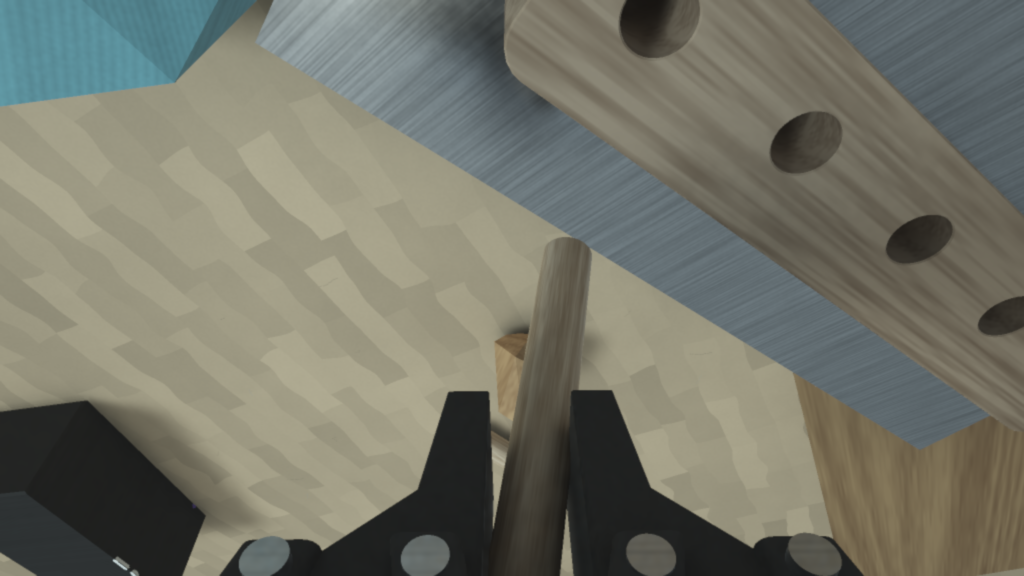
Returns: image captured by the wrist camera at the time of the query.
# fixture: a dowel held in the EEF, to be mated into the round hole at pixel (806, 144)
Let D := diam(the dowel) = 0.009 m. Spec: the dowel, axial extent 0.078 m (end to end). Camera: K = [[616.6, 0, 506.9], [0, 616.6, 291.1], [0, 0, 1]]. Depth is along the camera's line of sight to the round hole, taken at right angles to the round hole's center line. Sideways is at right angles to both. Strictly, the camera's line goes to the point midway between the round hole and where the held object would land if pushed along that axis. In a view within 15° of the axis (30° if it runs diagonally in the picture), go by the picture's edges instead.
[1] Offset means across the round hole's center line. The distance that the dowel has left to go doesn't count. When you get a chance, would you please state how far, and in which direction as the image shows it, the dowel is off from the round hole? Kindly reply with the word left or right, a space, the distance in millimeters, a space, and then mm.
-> left 44.7 mm

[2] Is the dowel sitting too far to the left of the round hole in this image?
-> Yes

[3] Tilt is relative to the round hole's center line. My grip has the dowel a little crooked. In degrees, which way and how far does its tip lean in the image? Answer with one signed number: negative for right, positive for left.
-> -10°

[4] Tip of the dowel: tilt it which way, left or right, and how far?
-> 10° to the left
